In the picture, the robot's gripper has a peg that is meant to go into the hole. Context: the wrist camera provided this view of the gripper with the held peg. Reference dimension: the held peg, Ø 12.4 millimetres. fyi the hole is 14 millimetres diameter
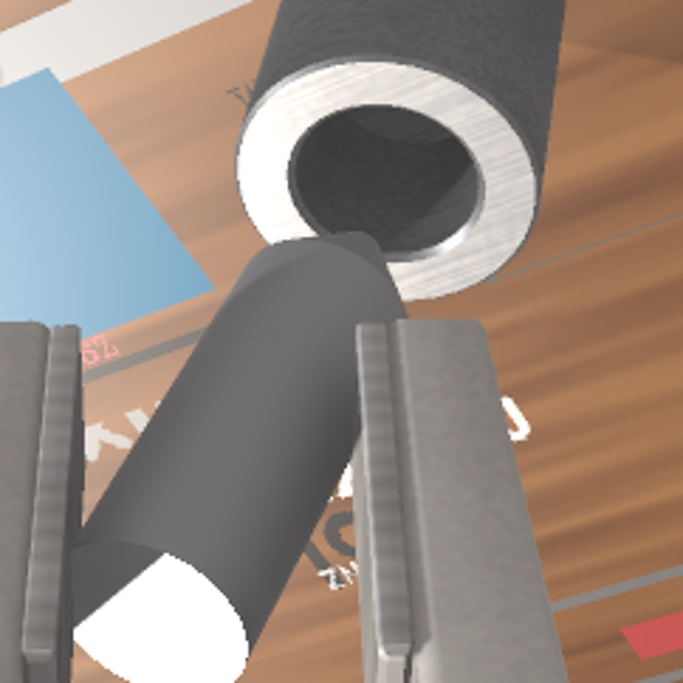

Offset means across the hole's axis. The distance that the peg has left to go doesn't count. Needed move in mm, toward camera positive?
-2.3 mm
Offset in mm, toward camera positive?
2.3 mm
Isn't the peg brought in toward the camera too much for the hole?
Yes
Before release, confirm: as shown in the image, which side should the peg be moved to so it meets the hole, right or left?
Right
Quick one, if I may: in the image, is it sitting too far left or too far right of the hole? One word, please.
left
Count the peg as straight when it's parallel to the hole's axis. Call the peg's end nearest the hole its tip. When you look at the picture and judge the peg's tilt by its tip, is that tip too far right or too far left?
The tip is too far right.
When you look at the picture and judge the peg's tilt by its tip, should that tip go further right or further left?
The tip should go further left.
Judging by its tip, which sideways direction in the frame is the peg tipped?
Right
